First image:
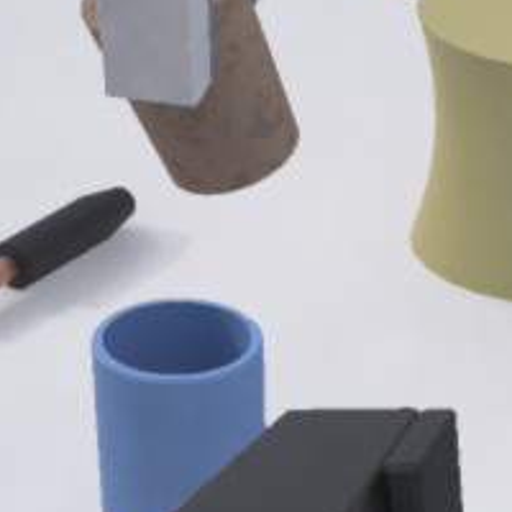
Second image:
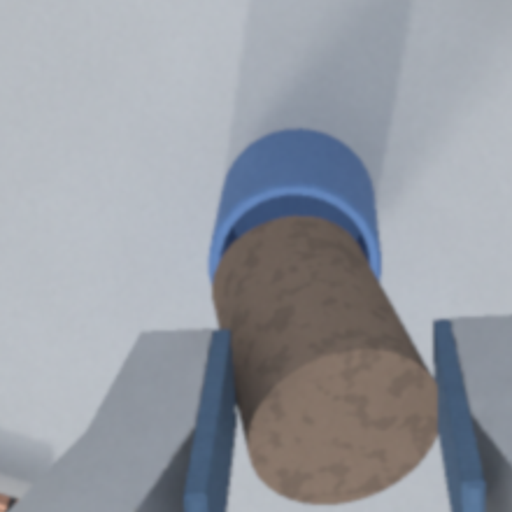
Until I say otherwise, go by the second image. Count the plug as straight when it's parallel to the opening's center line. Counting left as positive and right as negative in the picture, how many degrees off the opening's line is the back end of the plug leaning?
-14.7°
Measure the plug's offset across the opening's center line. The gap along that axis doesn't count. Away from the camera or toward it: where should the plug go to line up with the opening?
Away from it
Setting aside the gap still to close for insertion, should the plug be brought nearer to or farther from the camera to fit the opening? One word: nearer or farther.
farther
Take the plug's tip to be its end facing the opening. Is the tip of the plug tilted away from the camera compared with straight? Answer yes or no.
no
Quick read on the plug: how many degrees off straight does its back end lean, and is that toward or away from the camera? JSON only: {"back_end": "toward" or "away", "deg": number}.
{"back_end": "away", "deg": 15.5}
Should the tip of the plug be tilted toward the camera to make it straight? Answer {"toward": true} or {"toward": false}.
{"toward": false}
